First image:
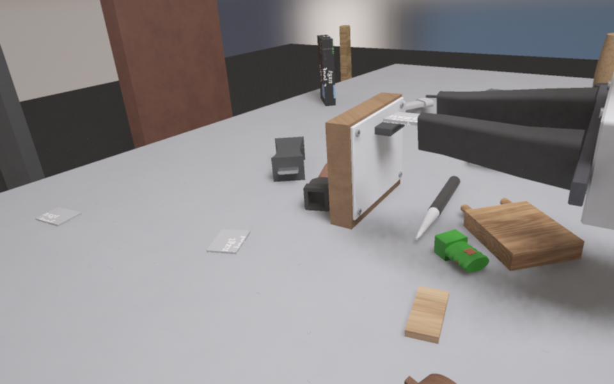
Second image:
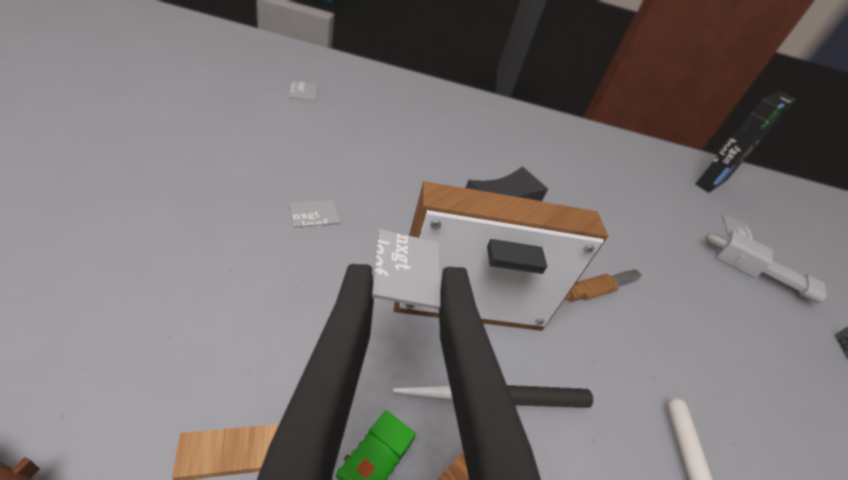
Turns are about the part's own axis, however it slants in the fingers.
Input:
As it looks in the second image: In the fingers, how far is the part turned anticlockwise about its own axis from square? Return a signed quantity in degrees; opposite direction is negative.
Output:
-14
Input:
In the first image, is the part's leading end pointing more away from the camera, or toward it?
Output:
Away
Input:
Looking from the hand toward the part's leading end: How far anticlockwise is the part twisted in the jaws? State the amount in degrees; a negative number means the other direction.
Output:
-14
